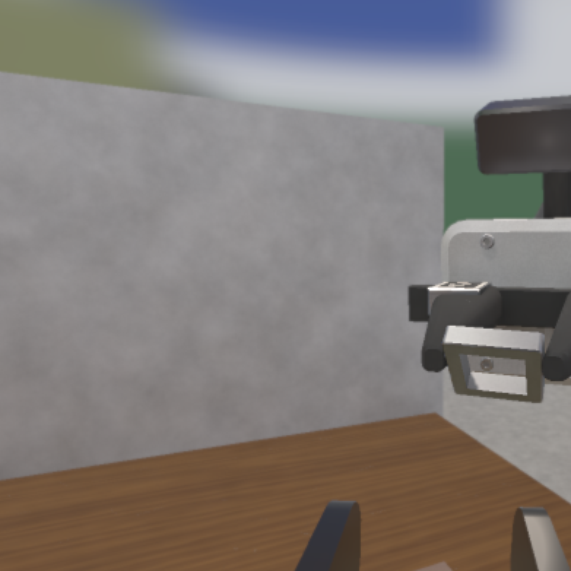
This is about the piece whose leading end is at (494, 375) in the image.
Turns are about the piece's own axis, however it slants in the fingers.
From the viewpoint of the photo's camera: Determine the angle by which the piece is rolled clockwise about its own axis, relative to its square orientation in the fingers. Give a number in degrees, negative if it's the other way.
2.8
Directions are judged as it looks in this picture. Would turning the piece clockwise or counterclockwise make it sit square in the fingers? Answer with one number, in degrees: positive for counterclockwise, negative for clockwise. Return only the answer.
2.8
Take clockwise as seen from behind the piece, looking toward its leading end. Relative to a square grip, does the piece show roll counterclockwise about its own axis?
yes
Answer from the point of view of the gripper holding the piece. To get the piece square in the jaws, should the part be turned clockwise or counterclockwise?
clockwise
